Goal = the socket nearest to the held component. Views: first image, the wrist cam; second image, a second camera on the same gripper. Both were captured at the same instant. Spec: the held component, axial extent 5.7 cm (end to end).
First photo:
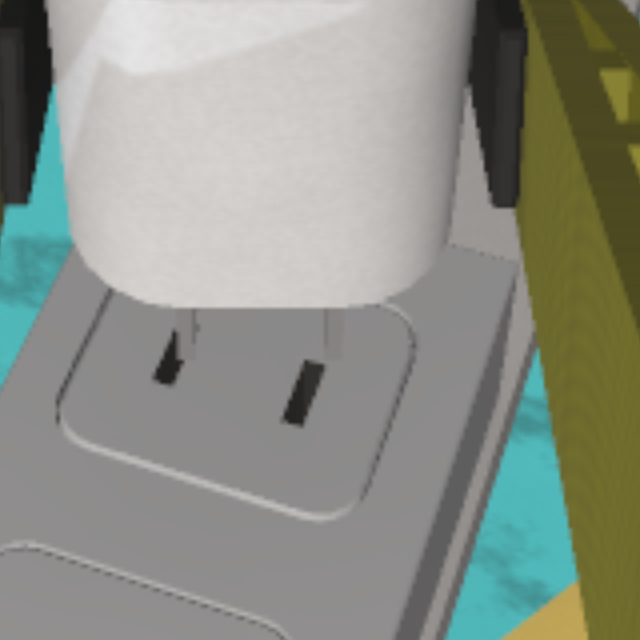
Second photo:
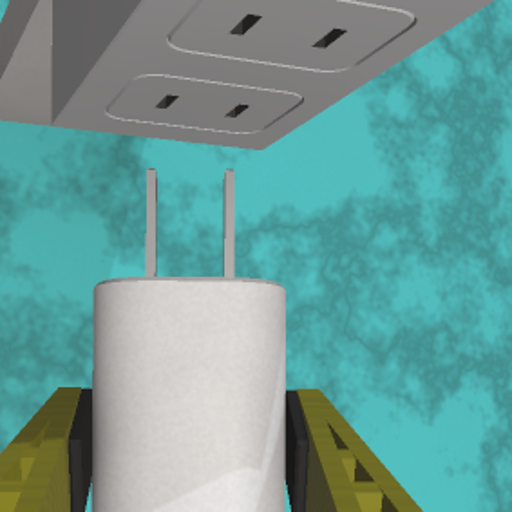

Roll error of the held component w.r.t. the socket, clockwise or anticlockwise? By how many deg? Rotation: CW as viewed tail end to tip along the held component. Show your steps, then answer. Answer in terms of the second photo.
Across its tip, its midline runs from [147, 172] to [233, 173]
Matched to the socket, that would run from [149, 168] to [230, 176]
So it's rolled about 20° anticlockwise
Answer: 20 degrees anticlockwise
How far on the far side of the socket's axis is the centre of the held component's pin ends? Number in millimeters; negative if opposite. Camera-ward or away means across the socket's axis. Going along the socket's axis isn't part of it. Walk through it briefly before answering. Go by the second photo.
The second photo: tip at [190, 172], socket at [202, 106]
The first photo: tip at [260, 331], socket at [239, 373]
Let g be the gap along the axis, d the offset away from the second photo's camera, and s the offset to the right in the second photo
s ≈ -1.9 mm
In the second photo it looks 10.5 mm out along the axis: 0.95 g + 0.31 d = 10.5
In the first photo it looks 3.5 mm out along the axis: 0.52 g + 0.85 d + 0.01 s = 3.5
Solving: g = 12.1 mm, d = -3.3 mm
Answer: -3.3
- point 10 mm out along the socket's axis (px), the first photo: [238, 314]
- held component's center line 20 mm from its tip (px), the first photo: [260, 198]
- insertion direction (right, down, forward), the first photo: [-0.02, 0.68, 0.73]
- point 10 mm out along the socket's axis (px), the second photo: [201, 165]
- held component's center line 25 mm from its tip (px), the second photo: [189, 323]
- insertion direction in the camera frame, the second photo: [0.00, -1.00, 0.04]
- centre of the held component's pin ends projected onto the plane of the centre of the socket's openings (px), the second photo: [190, 100]
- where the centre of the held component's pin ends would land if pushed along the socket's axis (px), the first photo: [259, 403]
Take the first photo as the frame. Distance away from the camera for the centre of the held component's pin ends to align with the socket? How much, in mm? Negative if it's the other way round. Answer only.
+3.2
